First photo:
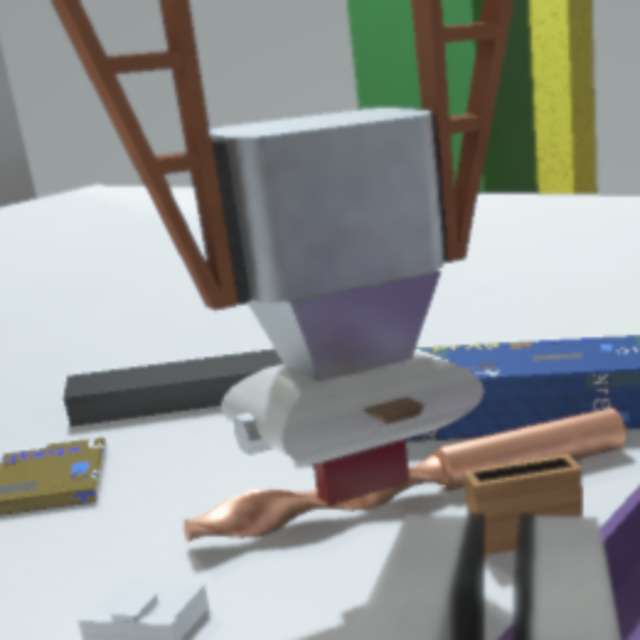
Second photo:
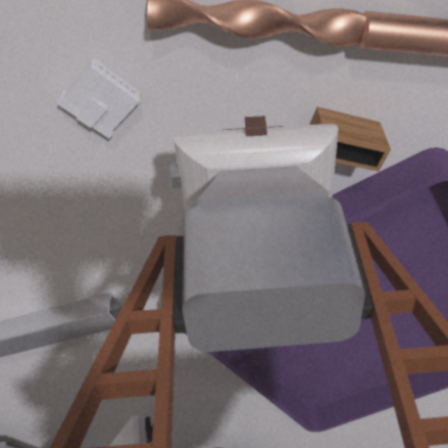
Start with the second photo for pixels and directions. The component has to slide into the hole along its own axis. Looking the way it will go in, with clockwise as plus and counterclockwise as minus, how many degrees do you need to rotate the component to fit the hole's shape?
+19°
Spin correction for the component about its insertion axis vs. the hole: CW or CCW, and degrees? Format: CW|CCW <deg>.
CW 19
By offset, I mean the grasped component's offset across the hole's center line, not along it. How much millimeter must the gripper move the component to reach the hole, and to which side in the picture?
25 mm to the right
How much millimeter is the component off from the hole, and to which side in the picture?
25 mm to the left
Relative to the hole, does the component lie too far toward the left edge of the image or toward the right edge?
It lies too far toward the left edge.
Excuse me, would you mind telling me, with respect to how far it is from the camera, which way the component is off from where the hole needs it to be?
Too near the camera
